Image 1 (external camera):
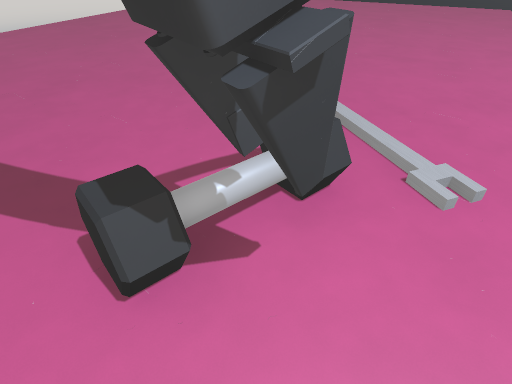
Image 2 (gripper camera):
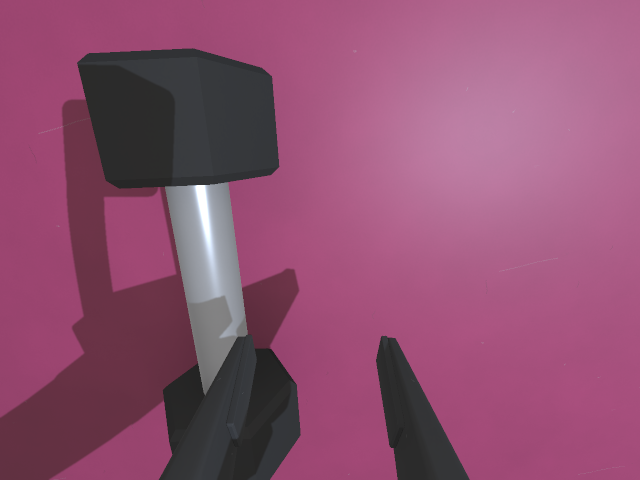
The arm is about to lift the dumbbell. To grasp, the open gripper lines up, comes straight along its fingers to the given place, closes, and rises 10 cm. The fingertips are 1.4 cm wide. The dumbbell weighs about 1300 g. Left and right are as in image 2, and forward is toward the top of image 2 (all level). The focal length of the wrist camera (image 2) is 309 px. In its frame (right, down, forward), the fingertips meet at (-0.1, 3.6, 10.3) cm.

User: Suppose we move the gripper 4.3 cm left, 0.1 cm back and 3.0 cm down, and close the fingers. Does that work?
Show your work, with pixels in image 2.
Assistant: Open fingertips: (167, 305) and (263, 306)
Their height above the table: 3.7 cm
Way in: clear.
The fingers overlap it by 0.6 cm from their tips.
They meet a corner or a slope.
That's too steep for friction to hold.
Answer: No

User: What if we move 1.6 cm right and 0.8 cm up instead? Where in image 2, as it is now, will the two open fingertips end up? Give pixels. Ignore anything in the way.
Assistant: (303, 363) and (436, 364)

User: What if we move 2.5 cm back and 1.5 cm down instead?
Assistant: (266, 375) and (367, 376)

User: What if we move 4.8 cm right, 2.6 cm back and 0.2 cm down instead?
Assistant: (391, 403) and (504, 404)

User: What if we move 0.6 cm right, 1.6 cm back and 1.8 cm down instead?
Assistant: (279, 352) and (381, 352)

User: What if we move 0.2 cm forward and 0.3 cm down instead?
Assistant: (255, 336) and (377, 337)

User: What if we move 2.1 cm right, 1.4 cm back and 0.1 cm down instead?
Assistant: (319, 379) and (436, 380)
